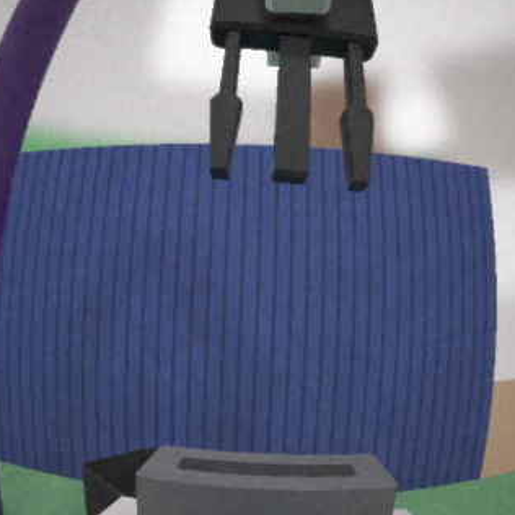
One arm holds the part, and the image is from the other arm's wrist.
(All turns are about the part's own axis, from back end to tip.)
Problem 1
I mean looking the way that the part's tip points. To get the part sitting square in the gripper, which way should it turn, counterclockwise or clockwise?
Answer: clockwise
